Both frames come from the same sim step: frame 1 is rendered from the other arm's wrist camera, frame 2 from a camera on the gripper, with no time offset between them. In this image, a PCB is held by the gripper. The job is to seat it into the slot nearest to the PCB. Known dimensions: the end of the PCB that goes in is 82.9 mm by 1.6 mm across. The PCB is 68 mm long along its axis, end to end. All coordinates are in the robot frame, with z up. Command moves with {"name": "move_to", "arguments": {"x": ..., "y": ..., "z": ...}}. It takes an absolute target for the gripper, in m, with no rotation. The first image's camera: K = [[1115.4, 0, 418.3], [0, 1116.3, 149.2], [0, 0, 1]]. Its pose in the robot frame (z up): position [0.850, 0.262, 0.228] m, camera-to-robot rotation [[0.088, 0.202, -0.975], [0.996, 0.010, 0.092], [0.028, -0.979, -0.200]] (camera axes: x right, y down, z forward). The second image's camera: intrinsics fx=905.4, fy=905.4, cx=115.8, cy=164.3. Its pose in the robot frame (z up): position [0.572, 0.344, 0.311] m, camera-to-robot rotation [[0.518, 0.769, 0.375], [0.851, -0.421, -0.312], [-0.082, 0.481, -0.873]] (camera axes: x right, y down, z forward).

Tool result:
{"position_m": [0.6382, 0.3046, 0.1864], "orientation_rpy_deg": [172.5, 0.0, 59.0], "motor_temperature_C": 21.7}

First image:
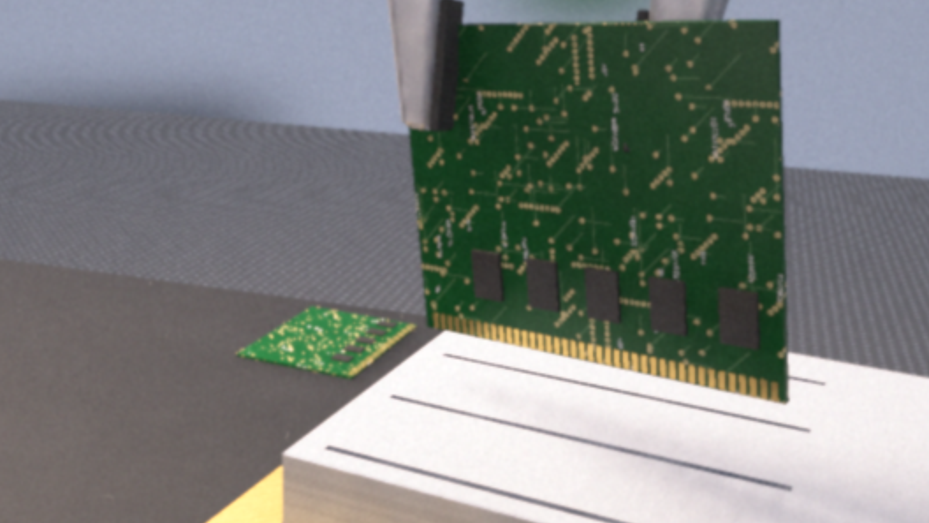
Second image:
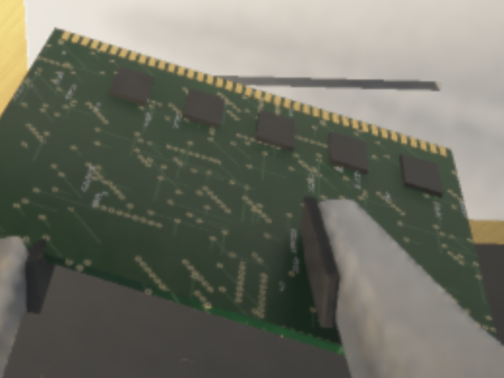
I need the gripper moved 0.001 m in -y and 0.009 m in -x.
{"name": "move_to", "arguments": {"x": 0.6292, "y": 0.3036, "z": 0.1864}}
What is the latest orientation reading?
[172.5, 0.0, 59.0]
